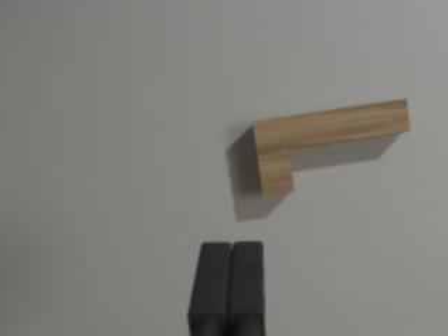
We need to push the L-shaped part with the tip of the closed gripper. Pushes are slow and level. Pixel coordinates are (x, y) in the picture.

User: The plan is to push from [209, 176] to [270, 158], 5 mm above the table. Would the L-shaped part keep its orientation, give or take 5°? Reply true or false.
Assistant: true
